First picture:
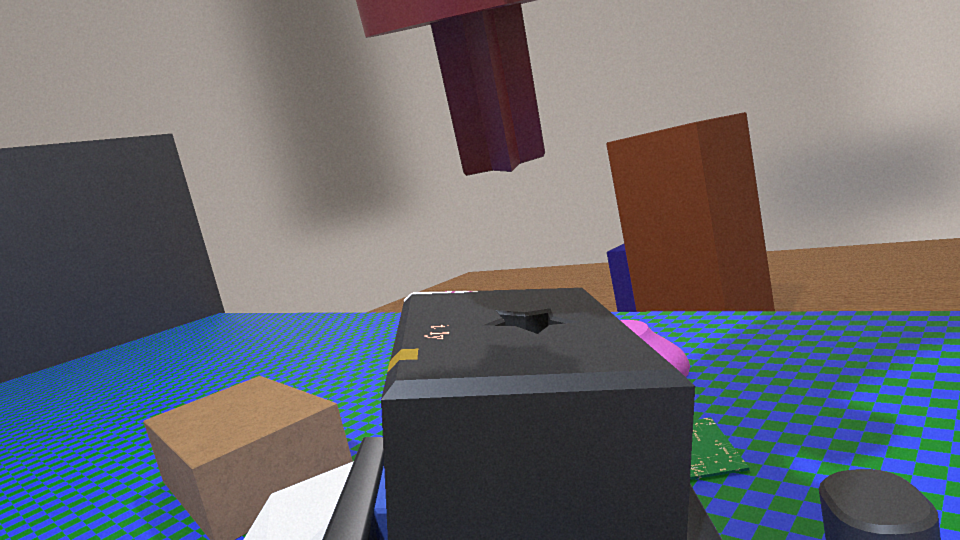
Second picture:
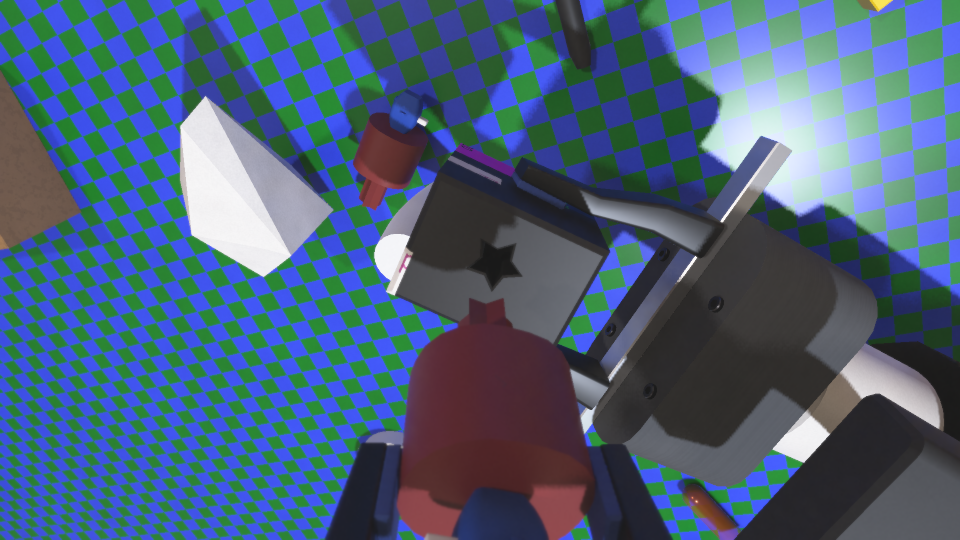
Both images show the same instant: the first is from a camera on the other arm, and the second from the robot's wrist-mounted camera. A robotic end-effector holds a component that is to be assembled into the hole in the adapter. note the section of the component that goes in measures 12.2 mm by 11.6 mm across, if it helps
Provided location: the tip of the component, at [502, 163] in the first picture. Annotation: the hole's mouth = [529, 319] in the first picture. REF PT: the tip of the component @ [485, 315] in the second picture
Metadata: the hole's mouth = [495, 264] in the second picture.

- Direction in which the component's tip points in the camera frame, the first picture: [0.20, 0.90, 0.38]
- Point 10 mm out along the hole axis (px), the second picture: [493, 277]
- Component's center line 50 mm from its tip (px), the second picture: [497, 529]
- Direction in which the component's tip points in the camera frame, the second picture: [-0.03, -0.57, 0.82]
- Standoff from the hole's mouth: 24 mm
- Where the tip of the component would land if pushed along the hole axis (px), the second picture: [490, 278]
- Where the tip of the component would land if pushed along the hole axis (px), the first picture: [503, 321]
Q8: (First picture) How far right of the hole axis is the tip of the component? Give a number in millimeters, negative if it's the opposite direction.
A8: -4
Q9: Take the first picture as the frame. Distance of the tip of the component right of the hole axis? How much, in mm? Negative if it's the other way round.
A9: -4
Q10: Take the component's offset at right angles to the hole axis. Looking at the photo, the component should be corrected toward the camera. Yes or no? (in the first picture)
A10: No
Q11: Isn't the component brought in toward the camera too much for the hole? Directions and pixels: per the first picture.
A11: Yes
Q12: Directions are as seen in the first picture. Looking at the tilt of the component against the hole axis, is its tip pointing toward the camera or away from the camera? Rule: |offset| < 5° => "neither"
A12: Away
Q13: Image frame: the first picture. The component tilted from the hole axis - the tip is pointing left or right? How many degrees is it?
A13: Right, 10°
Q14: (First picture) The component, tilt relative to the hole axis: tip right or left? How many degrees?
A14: Right, 10°
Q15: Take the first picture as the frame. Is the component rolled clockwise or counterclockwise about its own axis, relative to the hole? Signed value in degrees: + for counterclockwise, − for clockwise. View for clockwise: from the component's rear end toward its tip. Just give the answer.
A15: 4
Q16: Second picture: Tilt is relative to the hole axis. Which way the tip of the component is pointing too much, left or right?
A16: It points too much to the left.
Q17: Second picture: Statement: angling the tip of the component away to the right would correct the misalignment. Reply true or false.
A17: true
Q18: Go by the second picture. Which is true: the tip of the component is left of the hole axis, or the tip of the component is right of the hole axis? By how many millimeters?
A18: Left, 1 mm
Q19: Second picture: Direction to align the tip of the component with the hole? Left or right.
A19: Right
